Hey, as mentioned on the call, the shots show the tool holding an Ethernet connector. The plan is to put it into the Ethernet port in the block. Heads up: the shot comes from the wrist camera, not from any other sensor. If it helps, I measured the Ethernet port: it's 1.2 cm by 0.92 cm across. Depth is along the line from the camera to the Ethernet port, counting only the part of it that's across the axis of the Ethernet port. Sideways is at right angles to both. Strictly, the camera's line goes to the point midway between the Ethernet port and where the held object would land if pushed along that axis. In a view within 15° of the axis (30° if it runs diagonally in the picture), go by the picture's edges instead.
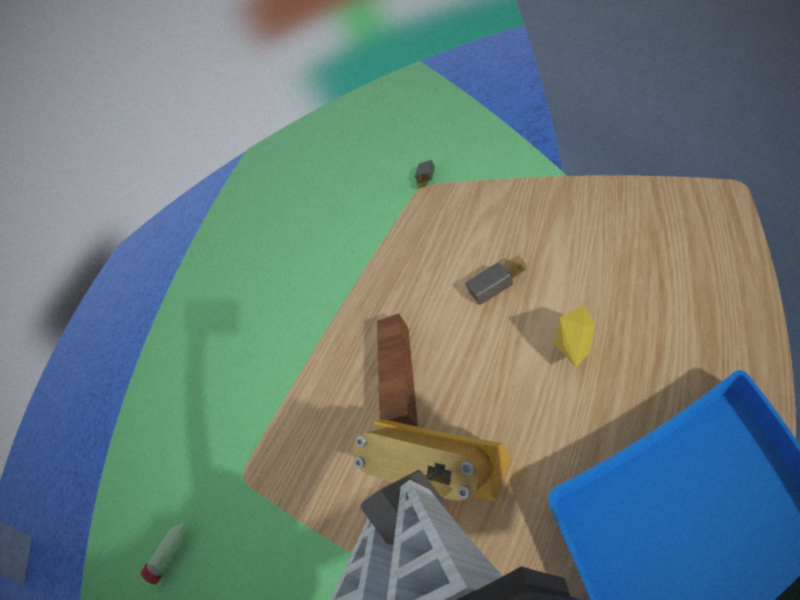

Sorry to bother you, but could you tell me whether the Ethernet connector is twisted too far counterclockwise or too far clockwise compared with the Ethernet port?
Clockwise
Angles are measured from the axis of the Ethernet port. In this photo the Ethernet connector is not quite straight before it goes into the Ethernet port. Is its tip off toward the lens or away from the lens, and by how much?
Away from the lens, 3°
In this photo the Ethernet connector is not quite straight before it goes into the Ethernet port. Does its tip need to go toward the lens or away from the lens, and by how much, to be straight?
Toward the lens, 3°
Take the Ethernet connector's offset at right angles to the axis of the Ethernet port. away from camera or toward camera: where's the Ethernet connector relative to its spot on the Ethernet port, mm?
toward camera, 4 mm
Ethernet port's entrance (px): (438, 475)
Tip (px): (439, 483)
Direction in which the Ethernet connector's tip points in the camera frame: [0.49, 0.14, 0.86]
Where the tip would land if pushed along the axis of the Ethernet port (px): (448, 477)
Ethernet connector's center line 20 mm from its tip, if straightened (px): (415, 497)
